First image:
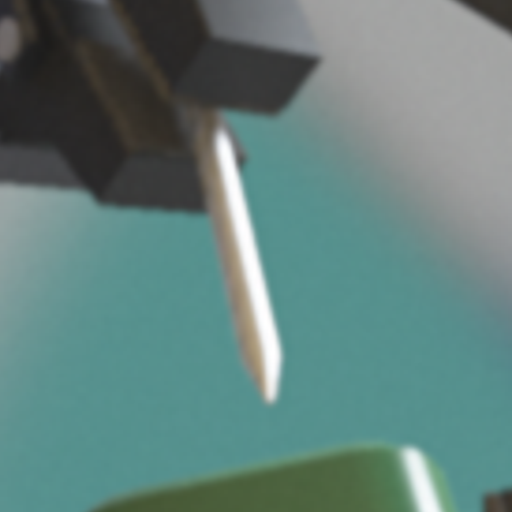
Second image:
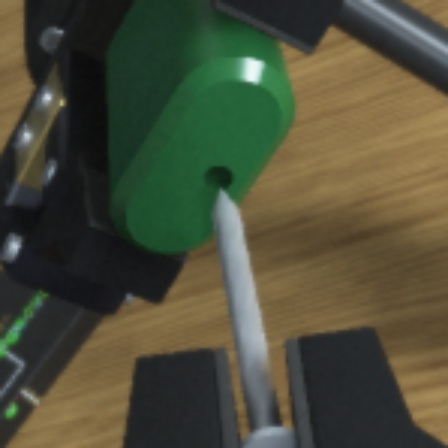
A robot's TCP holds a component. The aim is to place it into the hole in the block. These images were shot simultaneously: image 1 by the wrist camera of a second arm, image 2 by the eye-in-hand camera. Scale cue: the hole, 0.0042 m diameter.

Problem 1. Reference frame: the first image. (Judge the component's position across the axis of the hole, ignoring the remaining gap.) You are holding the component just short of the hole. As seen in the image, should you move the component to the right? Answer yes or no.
No
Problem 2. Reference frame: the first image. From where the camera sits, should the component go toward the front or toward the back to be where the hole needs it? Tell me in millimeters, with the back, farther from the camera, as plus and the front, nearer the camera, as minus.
-3.7 mm
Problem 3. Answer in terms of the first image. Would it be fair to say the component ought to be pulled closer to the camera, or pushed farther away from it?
pulled
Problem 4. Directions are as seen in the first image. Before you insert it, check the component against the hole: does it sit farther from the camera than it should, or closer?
Farther
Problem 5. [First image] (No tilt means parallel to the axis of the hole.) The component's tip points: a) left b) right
a
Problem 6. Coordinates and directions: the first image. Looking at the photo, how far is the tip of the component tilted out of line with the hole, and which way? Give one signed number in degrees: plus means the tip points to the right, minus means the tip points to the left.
-2°
